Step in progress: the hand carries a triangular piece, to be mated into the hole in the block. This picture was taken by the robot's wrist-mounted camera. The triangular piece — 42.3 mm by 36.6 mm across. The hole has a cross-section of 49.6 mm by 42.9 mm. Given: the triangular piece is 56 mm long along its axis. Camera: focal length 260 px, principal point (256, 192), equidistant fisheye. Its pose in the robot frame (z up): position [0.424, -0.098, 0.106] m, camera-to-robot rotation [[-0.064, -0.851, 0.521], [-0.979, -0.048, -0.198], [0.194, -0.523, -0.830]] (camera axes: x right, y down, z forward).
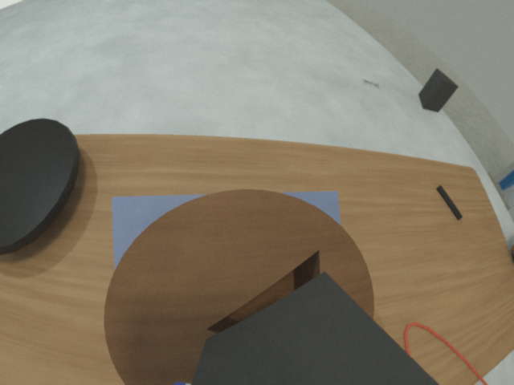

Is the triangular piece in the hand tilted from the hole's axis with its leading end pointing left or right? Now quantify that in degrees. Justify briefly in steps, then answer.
Leading end at (284, 335)
20 mm back along its center line: (293, 373)
If it were straight, that would be at (311, 364)
The difference has a component of 16.7 px left
At about 3.82 px/mm, that's 16.7 / 3.82 = 4.4 mm
Its back end leans asin(4.4 / 20) = 13° that way, so its leading end points right
Final answer: Right, 13°
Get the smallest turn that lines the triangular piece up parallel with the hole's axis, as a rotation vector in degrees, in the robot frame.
[11, 7, 5]
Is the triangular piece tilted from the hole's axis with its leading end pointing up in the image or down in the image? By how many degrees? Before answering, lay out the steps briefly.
Leading end at (284, 335)
20 mm back along its center line: (293, 373)
If it were straight, that would be at (311, 364)
The difference has a component of 7.0 px down in the image
At about 3.23 px/mm, that's 7.0 / 3.23 = 2.2 mm
Its back end leans asin(2.2 / 20) = 6° that way, so its leading end points up in the image
Final answer: Up, 6°
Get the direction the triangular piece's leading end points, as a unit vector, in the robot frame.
[0.50, -0.18, -0.84]
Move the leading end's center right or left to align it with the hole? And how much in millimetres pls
Right, 5.1 mm
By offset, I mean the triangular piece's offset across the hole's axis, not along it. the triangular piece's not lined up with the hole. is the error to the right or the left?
to the left
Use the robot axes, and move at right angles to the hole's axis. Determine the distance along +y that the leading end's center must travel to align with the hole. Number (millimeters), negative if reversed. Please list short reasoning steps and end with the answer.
Move right ≈ 5.1 mm, along [0.03, -1.00, -0.02]
Move down in the image ≈ -0.5 mm, along [-0.91, -0.02, -0.41]
y: 5.1 × -1.0 + -0.5 × -0.02 = -5.1 mm
Final answer: -5.1
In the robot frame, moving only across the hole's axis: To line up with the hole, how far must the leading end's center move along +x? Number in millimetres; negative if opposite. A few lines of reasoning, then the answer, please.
Move right ≈ 5.1 mm, along [0.03, -1.00, -0.02]
Move down in the image ≈ -0.5 mm, along [-0.91, -0.02, -0.41]
x: 5.1 × 0.03 + -0.5 × -0.91 = 0.6 mm
Final answer: +0.6
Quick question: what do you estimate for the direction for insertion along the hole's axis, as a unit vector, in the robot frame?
[0.41, 0.04, -0.91]
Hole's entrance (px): (285, 319)
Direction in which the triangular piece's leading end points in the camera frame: [-0.02, 0.02, 1.00]
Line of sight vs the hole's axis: 29°
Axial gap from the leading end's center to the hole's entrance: 13.1 mm
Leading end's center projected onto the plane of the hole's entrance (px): (272, 322)
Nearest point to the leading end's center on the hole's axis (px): (299, 332)
